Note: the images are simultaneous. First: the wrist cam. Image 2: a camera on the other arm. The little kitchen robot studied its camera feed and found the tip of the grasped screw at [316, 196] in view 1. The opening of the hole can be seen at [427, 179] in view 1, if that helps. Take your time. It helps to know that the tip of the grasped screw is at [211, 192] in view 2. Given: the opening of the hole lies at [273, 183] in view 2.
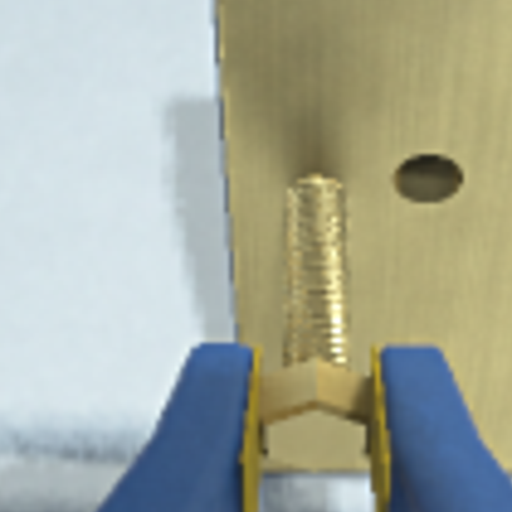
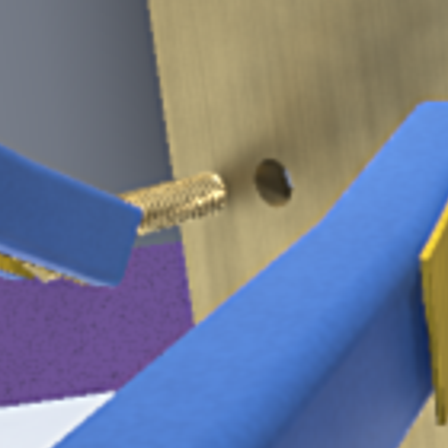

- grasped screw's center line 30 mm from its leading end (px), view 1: [316, 384]
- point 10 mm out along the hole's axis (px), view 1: [431, 236]
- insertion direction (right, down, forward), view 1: [0.00, -0.80, 0.60]
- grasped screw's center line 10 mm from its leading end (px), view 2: [168, 204]
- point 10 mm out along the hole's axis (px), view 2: [230, 194]
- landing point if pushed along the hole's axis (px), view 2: [217, 190]
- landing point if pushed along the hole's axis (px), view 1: [317, 188]

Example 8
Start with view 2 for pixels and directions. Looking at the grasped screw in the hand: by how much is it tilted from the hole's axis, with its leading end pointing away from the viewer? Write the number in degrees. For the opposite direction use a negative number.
0

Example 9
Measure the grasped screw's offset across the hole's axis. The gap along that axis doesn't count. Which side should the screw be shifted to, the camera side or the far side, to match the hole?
The camera side, 14 mm.

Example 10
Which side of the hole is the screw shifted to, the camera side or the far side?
The far side, 14 mm.
